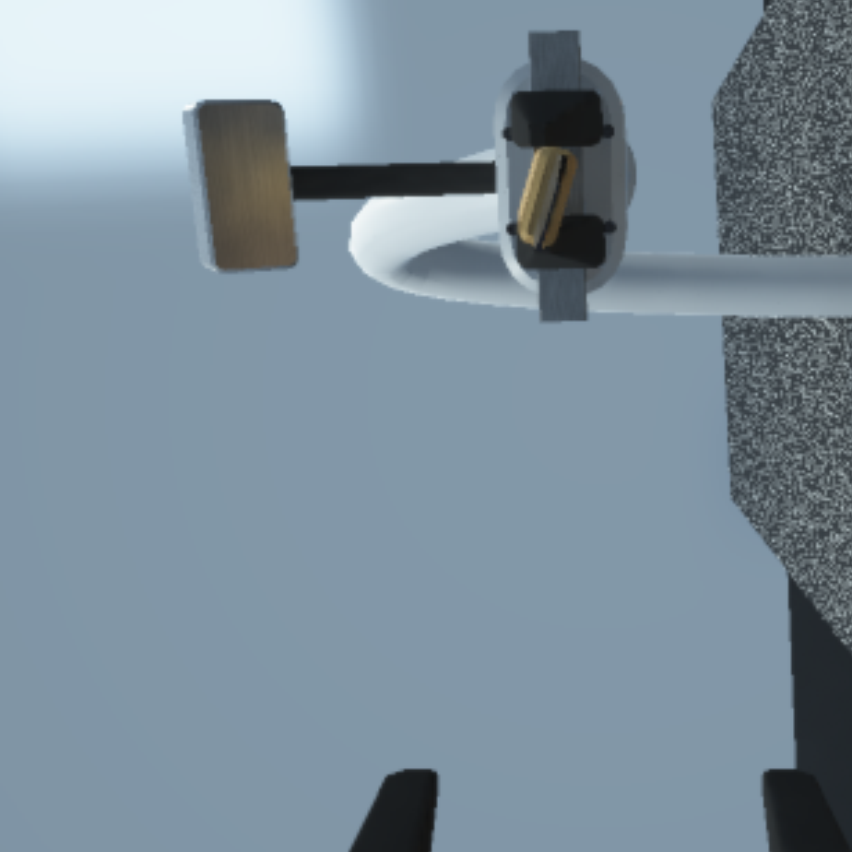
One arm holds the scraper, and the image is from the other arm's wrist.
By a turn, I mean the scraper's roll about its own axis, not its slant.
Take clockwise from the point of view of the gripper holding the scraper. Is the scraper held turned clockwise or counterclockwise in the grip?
Counterclockwise

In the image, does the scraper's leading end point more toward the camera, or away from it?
Toward

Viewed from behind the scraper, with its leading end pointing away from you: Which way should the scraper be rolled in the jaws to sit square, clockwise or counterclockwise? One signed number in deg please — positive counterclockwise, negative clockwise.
-18

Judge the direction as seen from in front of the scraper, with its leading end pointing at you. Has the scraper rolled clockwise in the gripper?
Yes

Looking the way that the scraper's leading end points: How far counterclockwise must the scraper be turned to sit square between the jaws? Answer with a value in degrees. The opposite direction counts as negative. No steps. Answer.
-18
